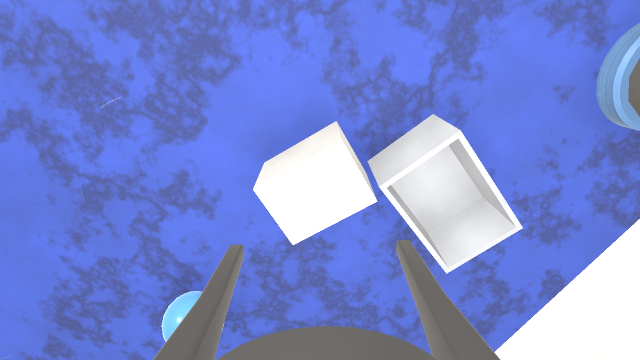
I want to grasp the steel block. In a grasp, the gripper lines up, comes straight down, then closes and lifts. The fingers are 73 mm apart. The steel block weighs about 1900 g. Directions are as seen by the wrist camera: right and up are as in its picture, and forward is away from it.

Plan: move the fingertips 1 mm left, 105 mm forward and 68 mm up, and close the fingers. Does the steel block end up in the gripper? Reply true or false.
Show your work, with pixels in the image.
Open fingertips: (272, 136) and (365, 133)
Their height above the table: 26 mm
Way in: clear.
The fingers overlap it by 34 mm from their tips.
They meet a corner or a slope.
That's too steep for friction to hold.
Answer: false

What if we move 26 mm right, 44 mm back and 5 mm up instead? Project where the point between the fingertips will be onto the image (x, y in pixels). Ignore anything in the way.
(395, 258)

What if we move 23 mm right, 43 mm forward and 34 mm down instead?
(357, 290)

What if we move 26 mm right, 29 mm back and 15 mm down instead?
(386, 299)

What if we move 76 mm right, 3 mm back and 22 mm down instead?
(481, 295)
